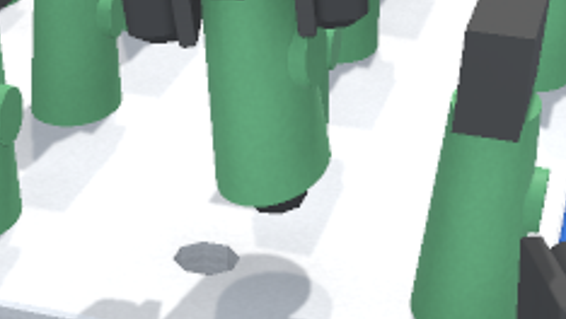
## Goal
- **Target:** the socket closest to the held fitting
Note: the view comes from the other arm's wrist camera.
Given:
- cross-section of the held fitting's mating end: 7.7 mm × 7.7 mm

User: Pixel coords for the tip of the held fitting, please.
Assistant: (278, 198)
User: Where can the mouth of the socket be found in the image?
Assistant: (206, 258)
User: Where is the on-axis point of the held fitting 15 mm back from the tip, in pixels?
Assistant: (265, 102)
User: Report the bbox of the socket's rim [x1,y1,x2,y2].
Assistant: [174, 242, 238, 274]
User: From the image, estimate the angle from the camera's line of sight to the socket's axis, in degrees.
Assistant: 60
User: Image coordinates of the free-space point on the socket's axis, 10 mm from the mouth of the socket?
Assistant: (208, 195)
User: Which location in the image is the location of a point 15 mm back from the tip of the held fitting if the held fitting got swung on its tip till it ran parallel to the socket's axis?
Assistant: (284, 96)
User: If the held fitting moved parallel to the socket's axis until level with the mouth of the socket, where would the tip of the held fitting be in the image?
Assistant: (274, 264)
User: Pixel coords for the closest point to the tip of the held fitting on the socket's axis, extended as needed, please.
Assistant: (208, 192)
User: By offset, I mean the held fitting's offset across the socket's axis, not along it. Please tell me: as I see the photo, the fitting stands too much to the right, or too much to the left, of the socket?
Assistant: Too much to the right
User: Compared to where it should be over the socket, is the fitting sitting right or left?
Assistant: right
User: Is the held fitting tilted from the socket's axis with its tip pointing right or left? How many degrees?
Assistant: 9° right
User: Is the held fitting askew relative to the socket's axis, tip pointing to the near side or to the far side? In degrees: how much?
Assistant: 5° to the far side
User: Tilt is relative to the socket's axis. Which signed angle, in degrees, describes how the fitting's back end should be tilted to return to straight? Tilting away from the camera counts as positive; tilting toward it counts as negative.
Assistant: +5°
